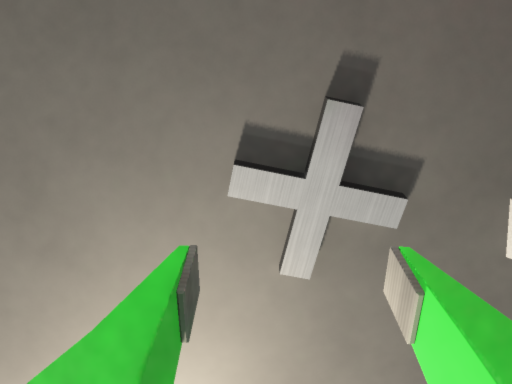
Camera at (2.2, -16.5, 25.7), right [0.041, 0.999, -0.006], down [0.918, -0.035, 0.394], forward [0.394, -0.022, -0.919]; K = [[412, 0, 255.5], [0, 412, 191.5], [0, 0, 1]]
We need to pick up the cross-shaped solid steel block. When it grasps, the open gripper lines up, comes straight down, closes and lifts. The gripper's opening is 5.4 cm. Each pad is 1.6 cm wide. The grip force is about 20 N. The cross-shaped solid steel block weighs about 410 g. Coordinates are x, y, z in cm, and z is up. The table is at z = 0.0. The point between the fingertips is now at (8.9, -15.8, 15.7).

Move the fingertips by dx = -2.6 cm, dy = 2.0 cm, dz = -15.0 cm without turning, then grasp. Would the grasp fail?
Yes

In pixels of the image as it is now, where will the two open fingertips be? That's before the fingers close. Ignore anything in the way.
(261, 88) and (352, 89)

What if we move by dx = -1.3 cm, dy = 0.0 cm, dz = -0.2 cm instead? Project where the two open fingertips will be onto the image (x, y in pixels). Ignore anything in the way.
(195, 226) and (388, 227)

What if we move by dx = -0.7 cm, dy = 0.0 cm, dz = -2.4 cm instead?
(207, 210) and (368, 211)
